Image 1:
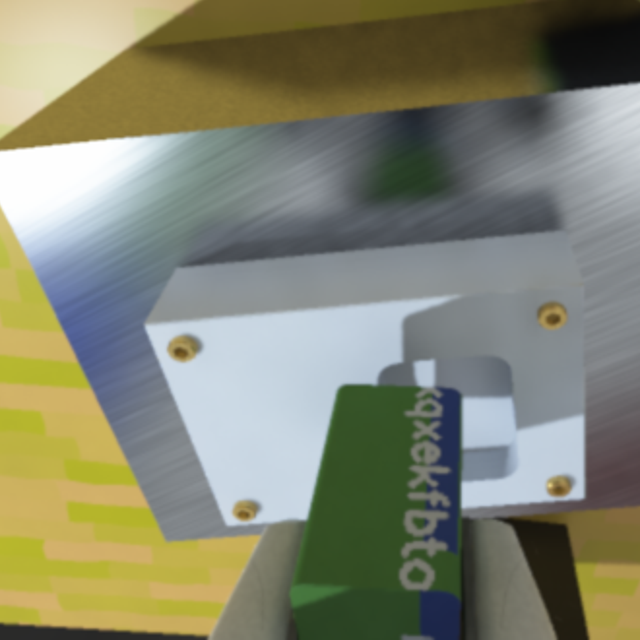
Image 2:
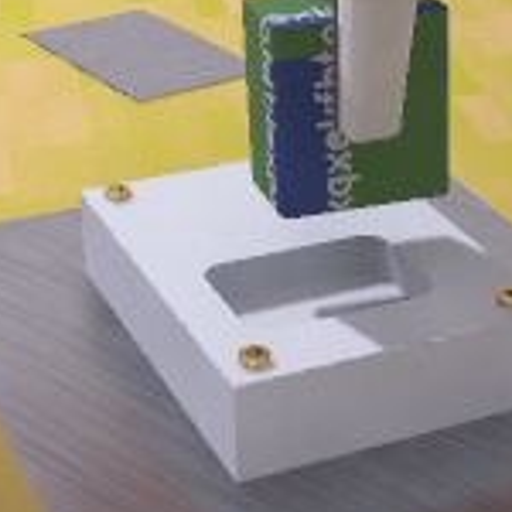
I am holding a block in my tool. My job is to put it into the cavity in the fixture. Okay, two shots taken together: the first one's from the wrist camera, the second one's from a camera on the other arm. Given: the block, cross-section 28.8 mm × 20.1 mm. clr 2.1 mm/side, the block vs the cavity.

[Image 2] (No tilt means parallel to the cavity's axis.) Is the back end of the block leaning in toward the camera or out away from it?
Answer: away

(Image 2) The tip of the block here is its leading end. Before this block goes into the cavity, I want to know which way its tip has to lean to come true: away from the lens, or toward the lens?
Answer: Away from the lens

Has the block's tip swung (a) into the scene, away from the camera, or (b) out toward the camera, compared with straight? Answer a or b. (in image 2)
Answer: b

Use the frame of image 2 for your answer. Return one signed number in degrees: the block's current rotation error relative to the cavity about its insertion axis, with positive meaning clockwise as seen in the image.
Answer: 7

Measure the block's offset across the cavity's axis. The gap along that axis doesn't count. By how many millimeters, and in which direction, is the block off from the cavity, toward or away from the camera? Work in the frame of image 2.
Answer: 11 mm away from the camera

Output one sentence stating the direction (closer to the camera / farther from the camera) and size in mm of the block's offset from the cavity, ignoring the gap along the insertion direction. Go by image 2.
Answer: The block is 11 mm farther from the camera.

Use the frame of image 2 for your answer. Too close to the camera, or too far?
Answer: Too far.

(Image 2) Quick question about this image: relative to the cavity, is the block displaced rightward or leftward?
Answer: It's displaced rightward.

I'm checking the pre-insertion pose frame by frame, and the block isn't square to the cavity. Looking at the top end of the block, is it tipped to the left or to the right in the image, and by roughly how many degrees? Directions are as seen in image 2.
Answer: To the left, about 2°

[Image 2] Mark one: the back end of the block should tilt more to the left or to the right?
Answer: right
